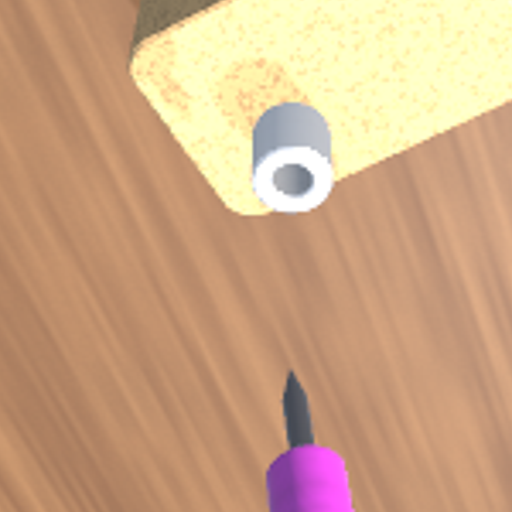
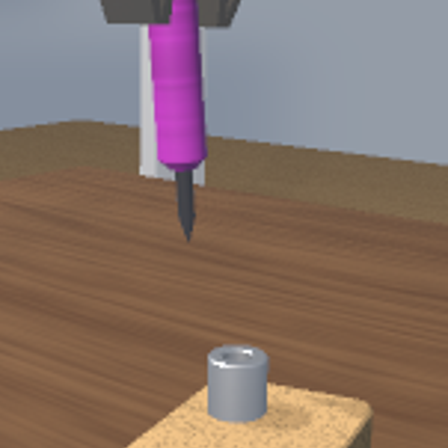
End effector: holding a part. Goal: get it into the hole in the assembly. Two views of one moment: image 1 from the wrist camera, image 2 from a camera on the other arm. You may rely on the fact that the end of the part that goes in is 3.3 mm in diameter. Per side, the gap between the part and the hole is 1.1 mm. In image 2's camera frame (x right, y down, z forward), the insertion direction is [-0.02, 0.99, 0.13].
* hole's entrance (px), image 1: x=292, y=181
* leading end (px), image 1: x=290, y=371
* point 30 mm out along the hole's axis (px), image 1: x=294, y=339
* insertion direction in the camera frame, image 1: [-0.04, -0.47, 0.88]
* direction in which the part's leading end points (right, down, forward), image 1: [-0.14, -0.47, 0.87]
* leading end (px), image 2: x=188, y=241
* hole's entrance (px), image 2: x=237, y=355
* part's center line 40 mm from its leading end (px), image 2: x=174, y=34
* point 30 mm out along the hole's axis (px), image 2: x=241, y=196
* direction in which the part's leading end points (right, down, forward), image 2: [0.05, 0.98, 0.20]
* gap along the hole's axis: 17.9 mm
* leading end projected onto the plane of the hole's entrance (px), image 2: x=188, y=328
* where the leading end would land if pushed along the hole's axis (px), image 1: x=289, y=278
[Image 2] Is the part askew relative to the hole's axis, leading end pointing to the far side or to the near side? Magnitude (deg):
far side, 3°
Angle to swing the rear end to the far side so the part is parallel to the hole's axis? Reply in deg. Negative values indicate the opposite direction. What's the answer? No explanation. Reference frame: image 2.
3
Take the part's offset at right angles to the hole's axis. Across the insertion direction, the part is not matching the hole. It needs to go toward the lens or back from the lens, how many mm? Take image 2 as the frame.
Toward the lens, 14.1 mm.
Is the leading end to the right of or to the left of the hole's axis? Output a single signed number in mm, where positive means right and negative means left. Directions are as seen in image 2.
-9.5
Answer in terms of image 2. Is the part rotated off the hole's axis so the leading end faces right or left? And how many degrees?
right, 4°
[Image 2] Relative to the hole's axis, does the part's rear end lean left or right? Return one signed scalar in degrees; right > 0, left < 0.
-4
